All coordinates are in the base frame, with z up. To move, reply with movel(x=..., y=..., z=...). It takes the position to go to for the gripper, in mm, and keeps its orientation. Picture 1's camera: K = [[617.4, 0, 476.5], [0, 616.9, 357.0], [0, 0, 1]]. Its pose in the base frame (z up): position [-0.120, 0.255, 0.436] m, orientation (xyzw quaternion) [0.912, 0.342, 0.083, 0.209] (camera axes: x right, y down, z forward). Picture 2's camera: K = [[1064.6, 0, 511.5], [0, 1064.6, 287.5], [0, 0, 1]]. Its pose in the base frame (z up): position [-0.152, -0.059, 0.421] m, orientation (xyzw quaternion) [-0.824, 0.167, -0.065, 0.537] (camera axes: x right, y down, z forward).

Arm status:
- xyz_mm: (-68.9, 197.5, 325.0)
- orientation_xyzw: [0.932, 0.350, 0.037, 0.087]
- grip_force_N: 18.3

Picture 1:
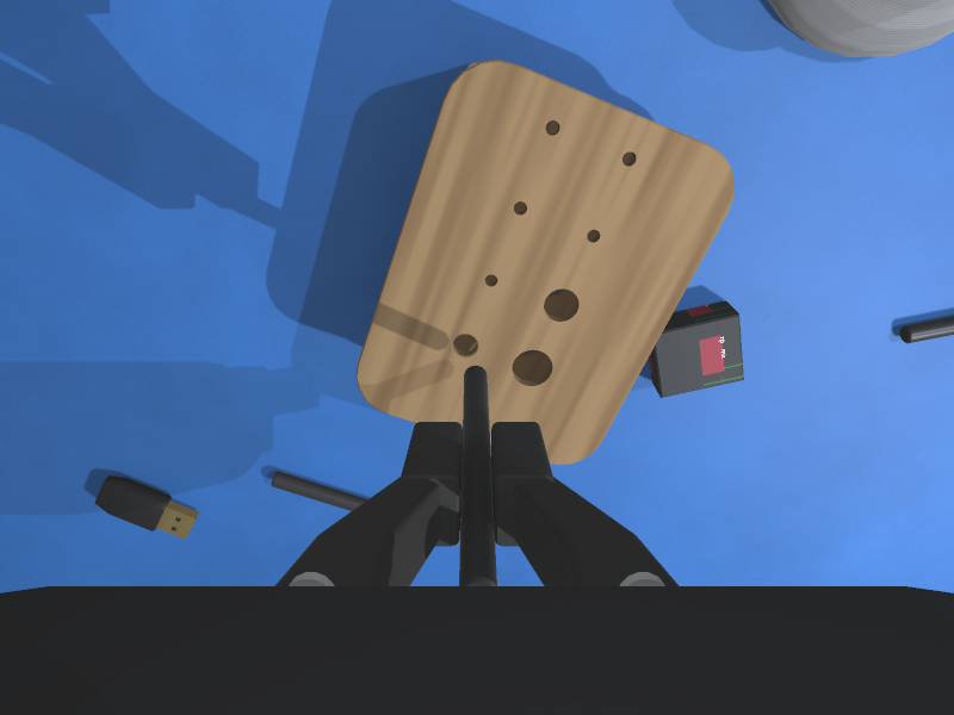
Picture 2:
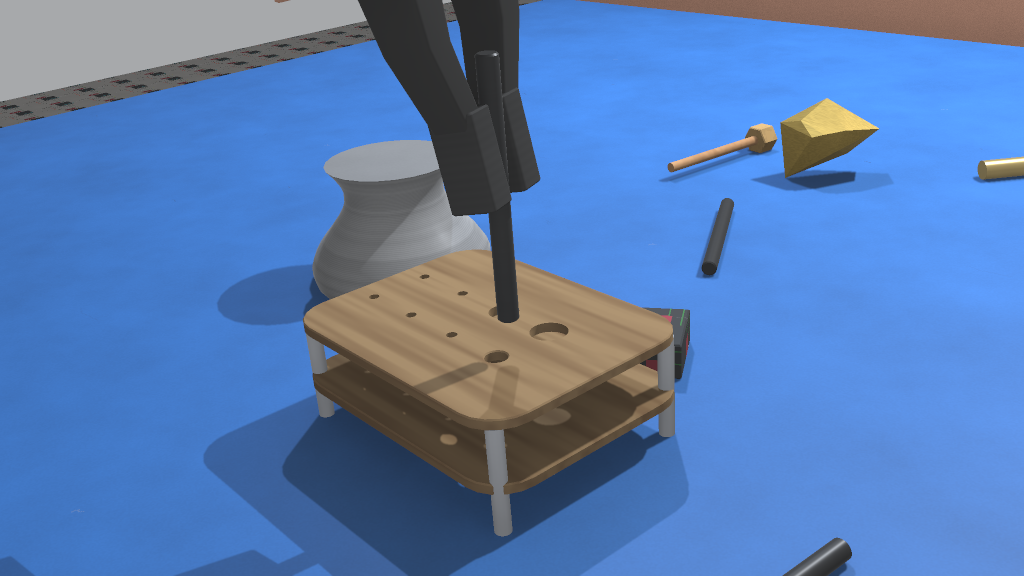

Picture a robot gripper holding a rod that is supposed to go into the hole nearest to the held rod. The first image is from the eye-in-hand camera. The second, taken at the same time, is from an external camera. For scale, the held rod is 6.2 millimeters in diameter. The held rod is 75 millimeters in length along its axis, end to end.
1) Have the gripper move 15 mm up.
movel(x=-68.9, y=197.5, z=340.0)
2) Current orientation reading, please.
[0.932, 0.350, 0.037, 0.087]
